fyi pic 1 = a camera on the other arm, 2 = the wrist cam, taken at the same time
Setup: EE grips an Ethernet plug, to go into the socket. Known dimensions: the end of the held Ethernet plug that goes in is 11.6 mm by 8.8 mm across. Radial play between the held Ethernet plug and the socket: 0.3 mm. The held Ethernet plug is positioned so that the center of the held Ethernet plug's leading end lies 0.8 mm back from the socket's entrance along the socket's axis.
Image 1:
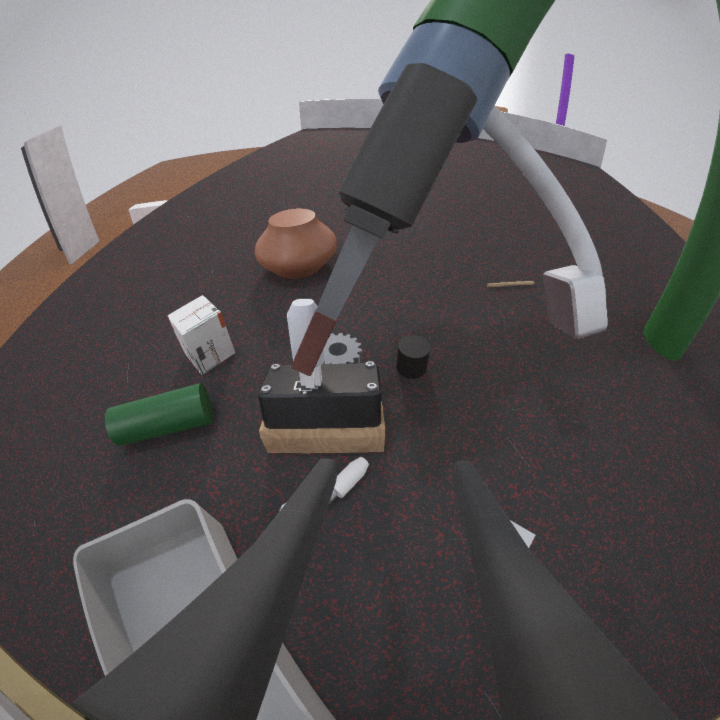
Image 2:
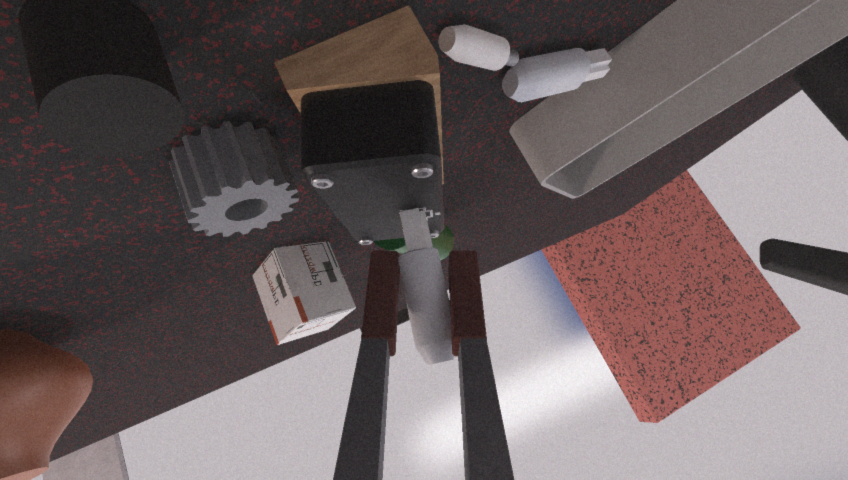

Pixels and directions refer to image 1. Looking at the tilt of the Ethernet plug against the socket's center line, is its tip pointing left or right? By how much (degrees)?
1 degree right

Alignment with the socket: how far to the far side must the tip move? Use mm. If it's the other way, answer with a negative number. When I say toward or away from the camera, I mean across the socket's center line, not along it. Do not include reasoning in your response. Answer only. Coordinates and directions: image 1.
-1.0

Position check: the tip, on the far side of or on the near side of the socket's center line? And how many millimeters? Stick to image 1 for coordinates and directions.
1.0 mm to the far side

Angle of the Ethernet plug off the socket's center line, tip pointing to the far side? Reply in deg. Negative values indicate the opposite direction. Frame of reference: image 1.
7

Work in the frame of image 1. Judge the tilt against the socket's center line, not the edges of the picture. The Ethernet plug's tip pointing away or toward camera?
away

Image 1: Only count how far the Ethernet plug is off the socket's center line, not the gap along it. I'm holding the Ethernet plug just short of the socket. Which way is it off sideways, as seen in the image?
Right.

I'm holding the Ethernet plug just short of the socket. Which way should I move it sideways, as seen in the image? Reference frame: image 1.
Left.
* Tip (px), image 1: (311, 382)
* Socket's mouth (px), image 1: (306, 385)
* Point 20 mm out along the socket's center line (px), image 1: (303, 354)
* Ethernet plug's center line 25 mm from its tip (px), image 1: (307, 346)
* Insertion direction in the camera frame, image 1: [0.02, 0.89, 0.45]
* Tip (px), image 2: (409, 215)
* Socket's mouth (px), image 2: (414, 215)
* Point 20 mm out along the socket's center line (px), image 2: (418, 269)
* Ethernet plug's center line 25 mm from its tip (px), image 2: (423, 283)
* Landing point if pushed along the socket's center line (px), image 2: (409, 213)
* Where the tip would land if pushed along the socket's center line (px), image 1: (311, 383)
